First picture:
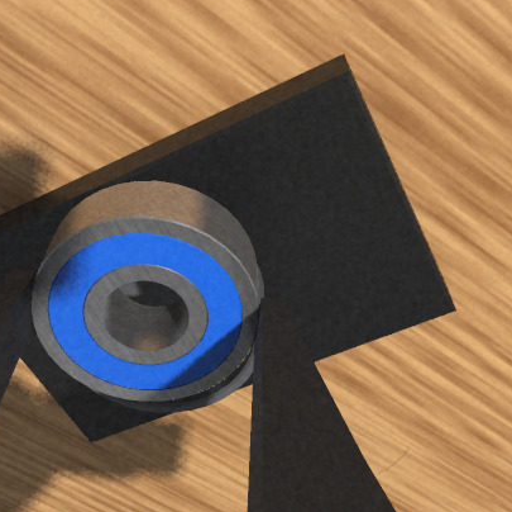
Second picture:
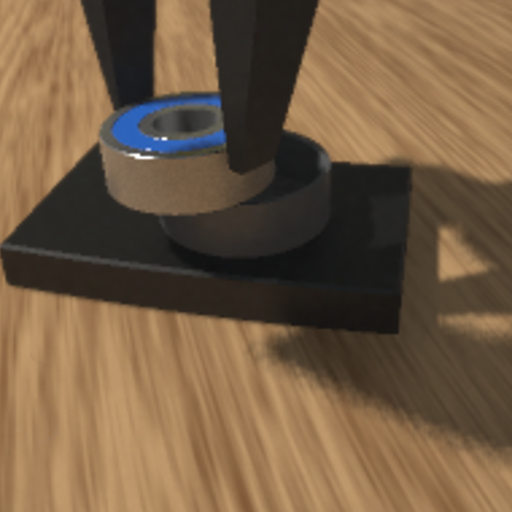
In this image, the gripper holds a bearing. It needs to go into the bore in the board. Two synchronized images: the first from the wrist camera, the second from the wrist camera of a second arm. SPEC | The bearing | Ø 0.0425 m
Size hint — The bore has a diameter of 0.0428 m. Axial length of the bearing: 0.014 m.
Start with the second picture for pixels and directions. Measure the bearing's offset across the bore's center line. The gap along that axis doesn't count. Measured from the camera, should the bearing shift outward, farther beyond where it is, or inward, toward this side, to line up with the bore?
Outward
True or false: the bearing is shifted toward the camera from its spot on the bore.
True
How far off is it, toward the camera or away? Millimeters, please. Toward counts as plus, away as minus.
+12.9 mm
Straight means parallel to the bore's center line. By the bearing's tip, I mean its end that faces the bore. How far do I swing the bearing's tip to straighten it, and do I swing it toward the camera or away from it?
2°, away from the camera
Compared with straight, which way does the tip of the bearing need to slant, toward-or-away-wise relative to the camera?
Away from the camera
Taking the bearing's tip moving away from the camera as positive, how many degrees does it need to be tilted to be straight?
2°
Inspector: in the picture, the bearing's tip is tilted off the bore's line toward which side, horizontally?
Right
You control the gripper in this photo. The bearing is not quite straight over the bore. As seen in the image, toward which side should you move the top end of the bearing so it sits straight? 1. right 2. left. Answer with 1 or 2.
1
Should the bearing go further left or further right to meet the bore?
right
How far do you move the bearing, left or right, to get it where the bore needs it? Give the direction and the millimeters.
13.5 mm right
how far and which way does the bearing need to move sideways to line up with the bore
13.5 mm right
